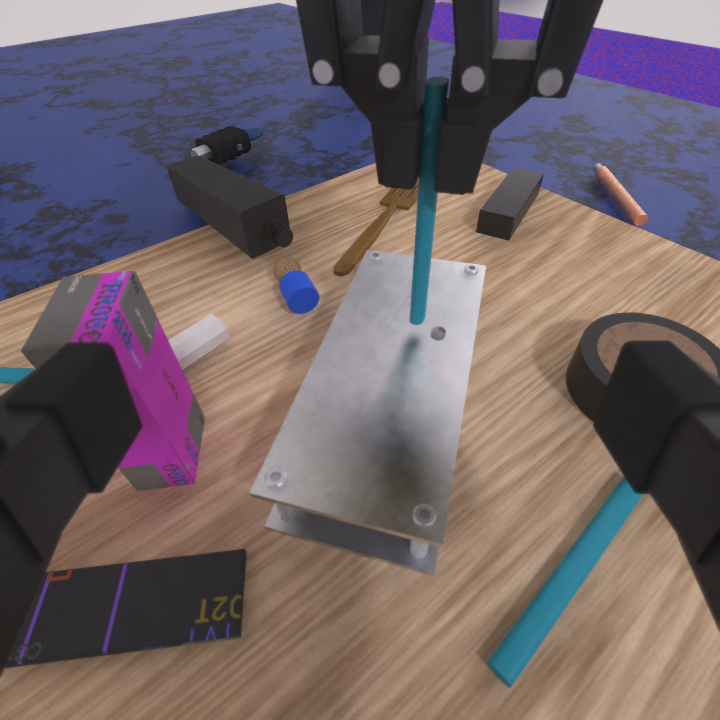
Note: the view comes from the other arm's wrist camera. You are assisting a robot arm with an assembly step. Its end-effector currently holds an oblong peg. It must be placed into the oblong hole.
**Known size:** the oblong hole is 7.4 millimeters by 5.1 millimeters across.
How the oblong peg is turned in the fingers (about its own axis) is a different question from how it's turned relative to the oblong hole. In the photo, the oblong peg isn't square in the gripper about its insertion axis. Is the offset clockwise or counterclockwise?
Clockwise

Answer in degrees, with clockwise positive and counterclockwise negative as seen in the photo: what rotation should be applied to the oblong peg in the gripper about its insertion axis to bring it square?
-7.3°

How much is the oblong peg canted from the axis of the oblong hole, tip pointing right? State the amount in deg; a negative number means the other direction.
0.0

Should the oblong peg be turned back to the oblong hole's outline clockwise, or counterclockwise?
counterclockwise

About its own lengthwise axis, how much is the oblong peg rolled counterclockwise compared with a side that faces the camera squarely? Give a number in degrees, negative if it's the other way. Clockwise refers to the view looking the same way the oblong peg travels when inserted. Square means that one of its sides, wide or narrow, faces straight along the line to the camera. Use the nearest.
-15.0

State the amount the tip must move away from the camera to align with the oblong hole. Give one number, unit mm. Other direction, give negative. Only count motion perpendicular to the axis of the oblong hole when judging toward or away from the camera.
-0.2

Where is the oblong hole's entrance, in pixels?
[438, 333]

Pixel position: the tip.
[417, 318]

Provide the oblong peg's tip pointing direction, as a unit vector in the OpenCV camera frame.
[0.03, 0.69, 0.73]

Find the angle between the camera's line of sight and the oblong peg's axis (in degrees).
48.7

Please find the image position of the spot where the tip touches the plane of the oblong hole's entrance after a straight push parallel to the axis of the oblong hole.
[416, 330]

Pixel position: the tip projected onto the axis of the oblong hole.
[439, 321]
